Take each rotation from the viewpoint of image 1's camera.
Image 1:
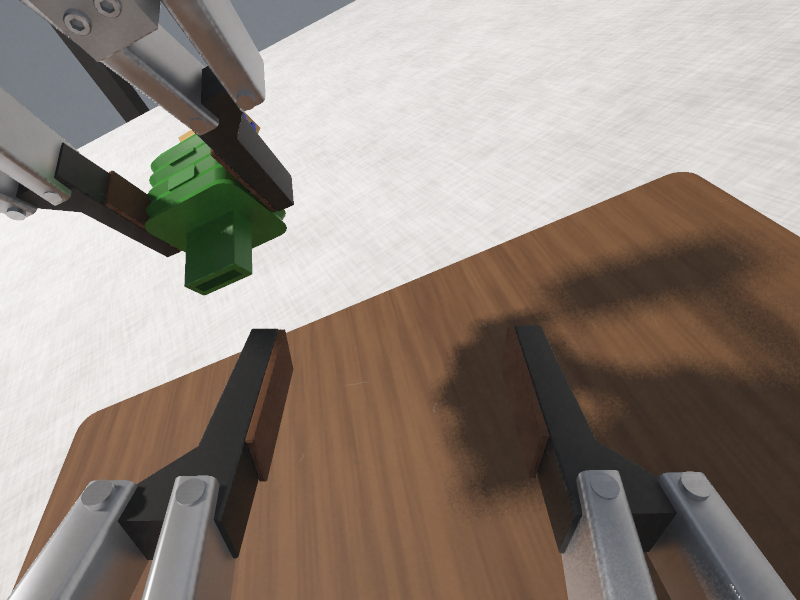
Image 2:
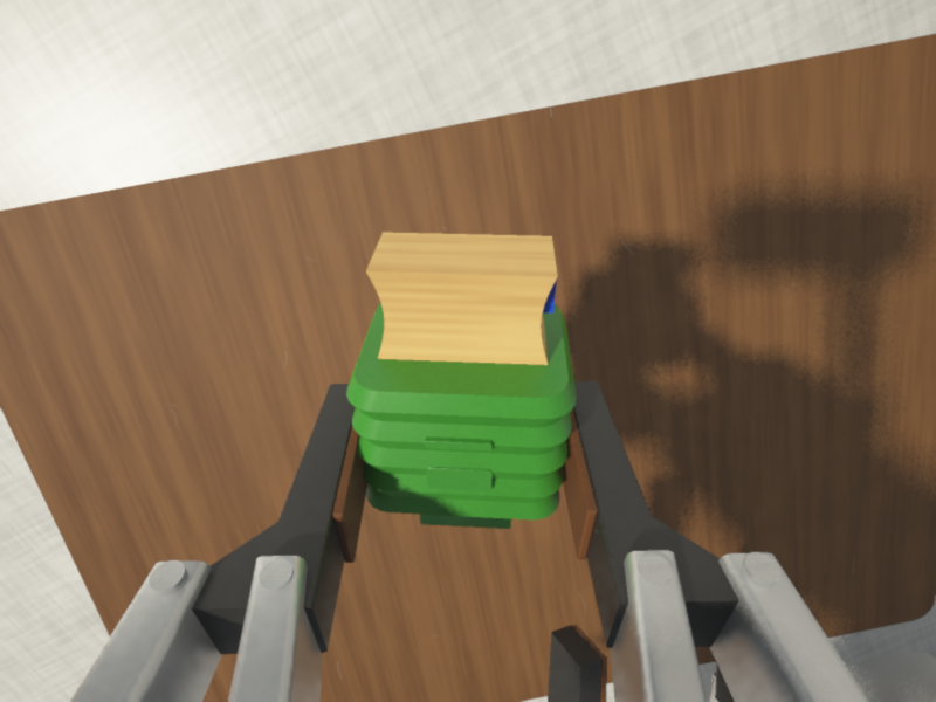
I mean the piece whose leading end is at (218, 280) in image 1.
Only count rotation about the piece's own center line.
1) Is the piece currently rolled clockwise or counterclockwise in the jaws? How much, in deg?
4.3° counterclockwise
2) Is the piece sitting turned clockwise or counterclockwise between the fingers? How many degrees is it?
4.3° counterclockwise
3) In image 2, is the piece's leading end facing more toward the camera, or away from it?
Away
